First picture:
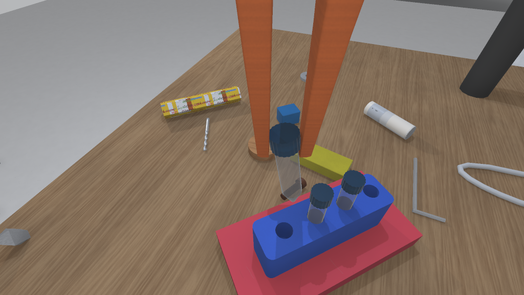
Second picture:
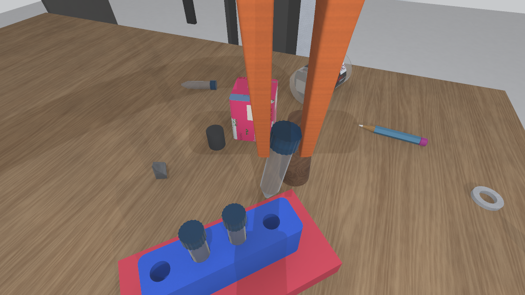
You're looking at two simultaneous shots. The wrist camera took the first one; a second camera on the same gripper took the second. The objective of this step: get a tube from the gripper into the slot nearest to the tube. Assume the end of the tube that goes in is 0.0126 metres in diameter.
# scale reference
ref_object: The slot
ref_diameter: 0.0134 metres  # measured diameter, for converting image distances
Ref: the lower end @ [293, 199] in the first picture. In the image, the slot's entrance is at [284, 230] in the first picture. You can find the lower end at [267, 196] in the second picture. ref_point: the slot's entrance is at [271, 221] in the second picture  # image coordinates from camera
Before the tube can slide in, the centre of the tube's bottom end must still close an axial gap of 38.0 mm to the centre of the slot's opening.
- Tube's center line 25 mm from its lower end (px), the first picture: [289, 175]
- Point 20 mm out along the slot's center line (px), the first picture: [285, 216]
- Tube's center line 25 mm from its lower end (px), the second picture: [274, 172]
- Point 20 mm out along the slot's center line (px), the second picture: [271, 207]
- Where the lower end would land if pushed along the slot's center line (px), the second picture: [266, 224]
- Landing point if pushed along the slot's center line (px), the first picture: [288, 227]
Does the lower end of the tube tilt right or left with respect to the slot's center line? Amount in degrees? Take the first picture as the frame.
Right, 9°
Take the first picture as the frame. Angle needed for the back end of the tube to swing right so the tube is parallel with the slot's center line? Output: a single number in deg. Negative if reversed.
9
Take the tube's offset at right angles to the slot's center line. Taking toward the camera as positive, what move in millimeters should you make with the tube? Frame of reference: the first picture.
3 mm
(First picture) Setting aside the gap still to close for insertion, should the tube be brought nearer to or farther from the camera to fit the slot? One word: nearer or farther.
nearer
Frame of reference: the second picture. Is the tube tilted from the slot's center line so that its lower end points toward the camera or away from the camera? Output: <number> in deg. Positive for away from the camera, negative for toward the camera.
0
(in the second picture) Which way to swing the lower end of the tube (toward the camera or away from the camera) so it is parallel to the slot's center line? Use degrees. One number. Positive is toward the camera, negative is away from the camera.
0
